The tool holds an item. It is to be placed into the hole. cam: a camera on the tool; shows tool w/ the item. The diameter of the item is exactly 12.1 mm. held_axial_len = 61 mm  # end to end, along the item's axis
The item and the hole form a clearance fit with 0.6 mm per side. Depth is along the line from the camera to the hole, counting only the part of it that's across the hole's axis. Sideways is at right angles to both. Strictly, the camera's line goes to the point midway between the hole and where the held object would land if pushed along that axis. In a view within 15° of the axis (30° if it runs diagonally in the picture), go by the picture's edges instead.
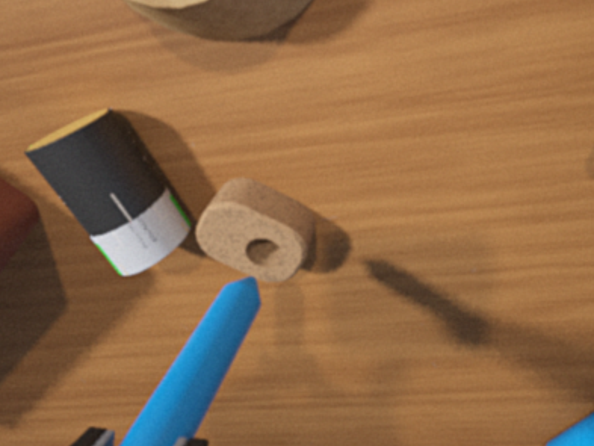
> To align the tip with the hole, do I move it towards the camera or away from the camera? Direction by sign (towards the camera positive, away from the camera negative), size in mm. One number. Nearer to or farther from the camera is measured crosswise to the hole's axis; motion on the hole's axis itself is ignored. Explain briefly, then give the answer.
Tip at (252, 280), hole at (263, 253)
Gap along the axis ≈ 17.0 mm
Pushed straight in, it lands at (269, 240)
Its miss has a component of 14.2 px towards the camera
Scale that way ≈ 2.22 px/mm
Offset = 14.2 / 2.22 = 6.4 mm
So: -6.4

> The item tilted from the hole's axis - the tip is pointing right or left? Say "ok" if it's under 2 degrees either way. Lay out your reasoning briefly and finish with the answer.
Tip at (252, 280)
30 mm back along its center line: (195, 377)
If it were straight, that would be at (206, 384)
The difference has a component of 12.6 px left
At about 4.37 px/mm, that's 12.6 / 4.37 = 2.9 mm
Its rear end leans asin(2.9 / 30) = 6° that way, so its tip points right
So: Right

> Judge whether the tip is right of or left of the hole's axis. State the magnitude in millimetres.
0.1 mm right

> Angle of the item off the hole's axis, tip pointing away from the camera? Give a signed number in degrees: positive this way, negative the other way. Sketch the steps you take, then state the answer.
If it were straight, the item would be seen about 51° from end-on
It's seen about 49° from end-on
Its rear end leans 51 - 49 = 2° towards the camera, so its tip points away from the camera
So: 2

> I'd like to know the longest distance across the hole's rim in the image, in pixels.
39

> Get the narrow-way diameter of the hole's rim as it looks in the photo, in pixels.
29

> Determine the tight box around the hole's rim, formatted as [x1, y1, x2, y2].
[245, 238, 282, 267]

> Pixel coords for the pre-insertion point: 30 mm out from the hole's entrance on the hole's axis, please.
(228, 333)

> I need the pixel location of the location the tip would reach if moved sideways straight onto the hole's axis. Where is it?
(245, 294)
